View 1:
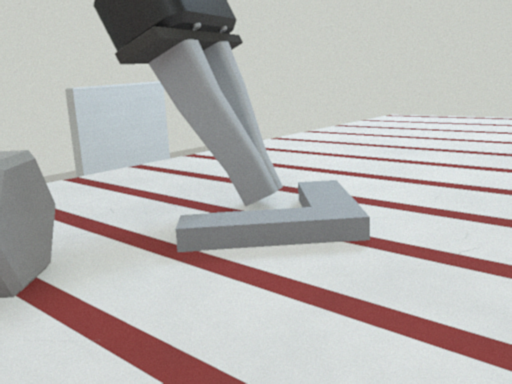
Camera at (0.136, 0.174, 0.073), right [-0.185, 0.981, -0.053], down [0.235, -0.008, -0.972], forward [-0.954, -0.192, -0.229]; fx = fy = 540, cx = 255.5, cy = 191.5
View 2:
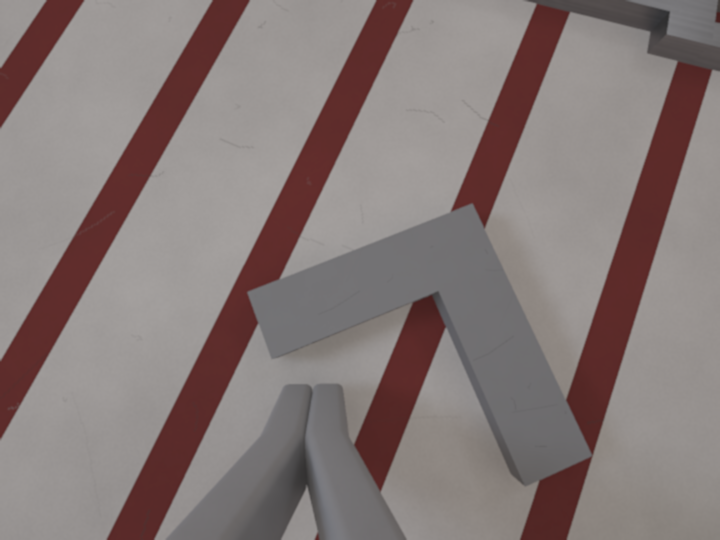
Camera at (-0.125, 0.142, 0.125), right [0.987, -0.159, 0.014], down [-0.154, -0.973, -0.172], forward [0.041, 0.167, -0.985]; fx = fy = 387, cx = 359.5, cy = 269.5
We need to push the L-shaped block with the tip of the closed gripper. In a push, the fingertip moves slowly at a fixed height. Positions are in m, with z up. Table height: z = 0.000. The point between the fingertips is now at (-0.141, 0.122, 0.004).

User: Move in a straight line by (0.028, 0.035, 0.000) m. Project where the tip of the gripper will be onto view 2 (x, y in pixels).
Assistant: (384, 282)

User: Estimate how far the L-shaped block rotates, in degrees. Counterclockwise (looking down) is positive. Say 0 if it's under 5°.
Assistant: -25

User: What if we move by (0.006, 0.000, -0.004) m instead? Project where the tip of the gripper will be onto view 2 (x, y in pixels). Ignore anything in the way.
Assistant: (334, 405)
